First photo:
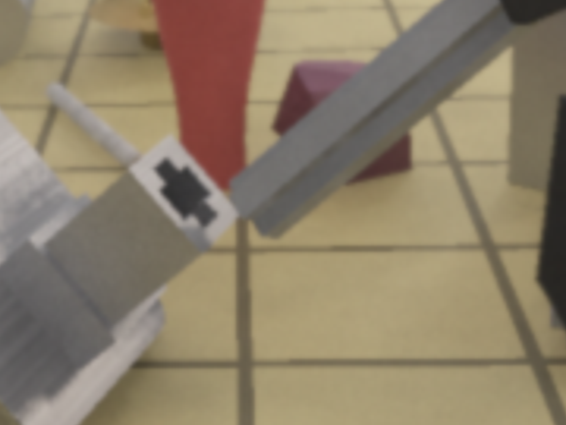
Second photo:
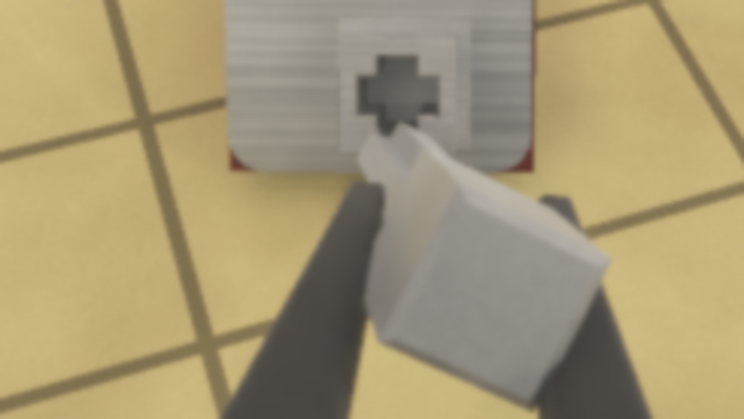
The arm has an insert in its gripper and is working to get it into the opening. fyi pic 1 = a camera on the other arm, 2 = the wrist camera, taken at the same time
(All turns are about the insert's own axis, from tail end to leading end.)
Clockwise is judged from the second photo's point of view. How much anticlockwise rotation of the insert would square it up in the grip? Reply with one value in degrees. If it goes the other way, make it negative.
+23
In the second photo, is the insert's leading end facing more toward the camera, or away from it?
Away
